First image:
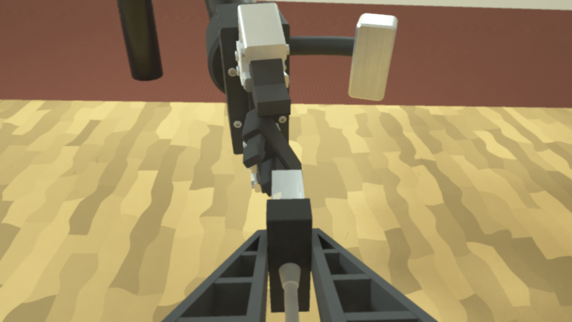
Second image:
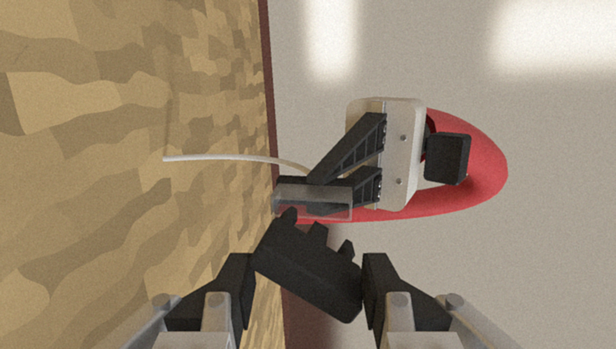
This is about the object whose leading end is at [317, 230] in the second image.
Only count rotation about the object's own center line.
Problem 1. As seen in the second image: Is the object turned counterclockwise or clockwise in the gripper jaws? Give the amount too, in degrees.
30° clockwise
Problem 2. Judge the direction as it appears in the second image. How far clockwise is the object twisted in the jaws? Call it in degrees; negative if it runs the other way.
30
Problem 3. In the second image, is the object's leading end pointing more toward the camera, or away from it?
away
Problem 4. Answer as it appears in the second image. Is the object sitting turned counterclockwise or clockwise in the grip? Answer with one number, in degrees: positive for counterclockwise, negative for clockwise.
-30
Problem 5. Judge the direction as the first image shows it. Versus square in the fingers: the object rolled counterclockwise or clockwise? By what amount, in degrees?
30° counterclockwise
